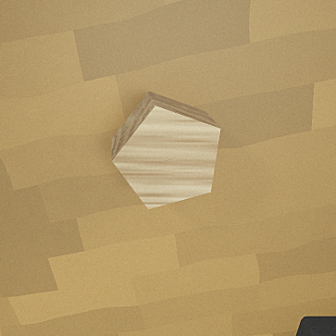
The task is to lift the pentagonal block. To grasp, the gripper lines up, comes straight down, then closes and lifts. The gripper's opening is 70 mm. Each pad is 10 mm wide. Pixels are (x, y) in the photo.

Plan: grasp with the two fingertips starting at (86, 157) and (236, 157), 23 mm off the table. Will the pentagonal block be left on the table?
No.
